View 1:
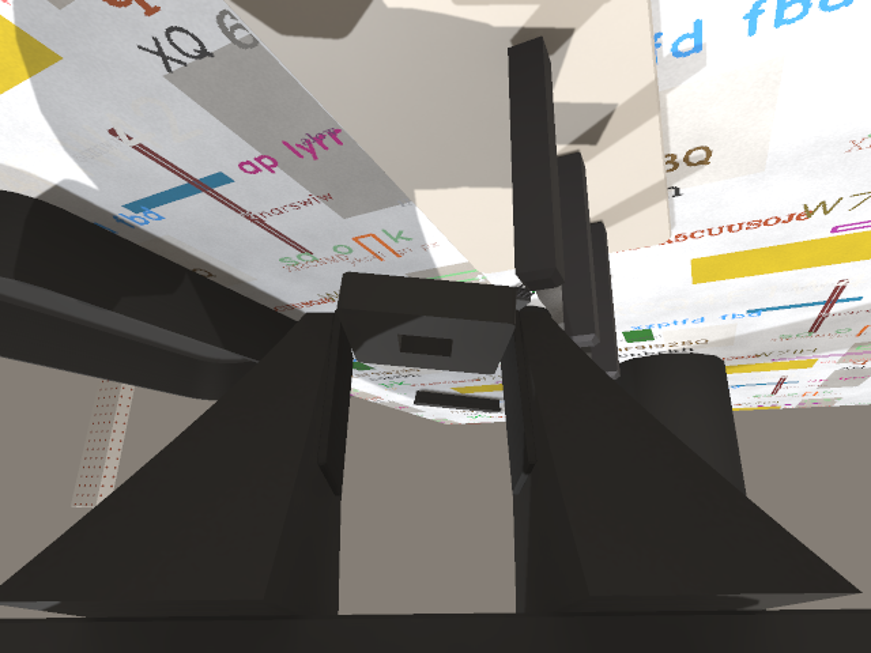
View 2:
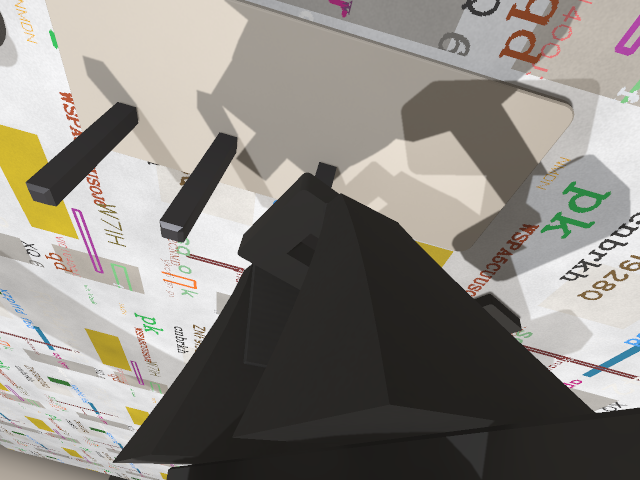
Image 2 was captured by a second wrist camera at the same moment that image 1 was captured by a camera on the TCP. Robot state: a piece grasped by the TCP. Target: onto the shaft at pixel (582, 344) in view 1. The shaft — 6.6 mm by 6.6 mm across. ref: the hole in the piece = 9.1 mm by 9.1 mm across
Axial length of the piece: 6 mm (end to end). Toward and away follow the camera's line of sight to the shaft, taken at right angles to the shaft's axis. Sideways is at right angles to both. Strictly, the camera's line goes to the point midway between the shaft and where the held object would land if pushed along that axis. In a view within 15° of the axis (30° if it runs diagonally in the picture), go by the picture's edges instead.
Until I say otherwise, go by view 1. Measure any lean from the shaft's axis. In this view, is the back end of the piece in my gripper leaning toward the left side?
Yes
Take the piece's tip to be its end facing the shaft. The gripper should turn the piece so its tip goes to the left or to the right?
So the tip goes to the left.
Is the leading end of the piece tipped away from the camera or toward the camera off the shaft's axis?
away
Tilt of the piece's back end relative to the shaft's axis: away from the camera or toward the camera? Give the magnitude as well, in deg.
4 degrees toward
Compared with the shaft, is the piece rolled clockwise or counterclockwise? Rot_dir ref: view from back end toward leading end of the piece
clockwise
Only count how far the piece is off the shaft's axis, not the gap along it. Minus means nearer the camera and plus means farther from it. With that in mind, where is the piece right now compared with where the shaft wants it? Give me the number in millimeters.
-31.7 mm
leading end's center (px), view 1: (428, 312)
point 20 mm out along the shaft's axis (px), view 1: (589, 435)
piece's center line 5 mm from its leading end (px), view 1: (426, 339)
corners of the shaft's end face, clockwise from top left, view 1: (571, 342), (591, 340), (594, 345), (575, 347)
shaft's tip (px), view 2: (170, 234)
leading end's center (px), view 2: (316, 234)
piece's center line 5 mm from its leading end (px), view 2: (314, 249)
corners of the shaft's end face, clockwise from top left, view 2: (161, 227), (177, 231), (178, 241), (163, 237)
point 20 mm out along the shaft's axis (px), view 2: (133, 292)
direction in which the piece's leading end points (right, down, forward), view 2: [0.09, -0.71, 0.70]
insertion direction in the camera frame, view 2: [0.18, -0.71, 0.68]
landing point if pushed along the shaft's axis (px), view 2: (318, 227)
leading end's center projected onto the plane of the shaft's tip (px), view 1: (429, 298)
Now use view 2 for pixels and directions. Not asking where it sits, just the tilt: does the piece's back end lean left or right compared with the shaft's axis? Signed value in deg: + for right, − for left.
4
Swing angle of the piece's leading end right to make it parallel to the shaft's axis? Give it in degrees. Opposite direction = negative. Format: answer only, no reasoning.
4
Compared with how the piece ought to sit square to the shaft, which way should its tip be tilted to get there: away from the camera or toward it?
Toward it
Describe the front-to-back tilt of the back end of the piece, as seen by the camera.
Leaning toward the camera
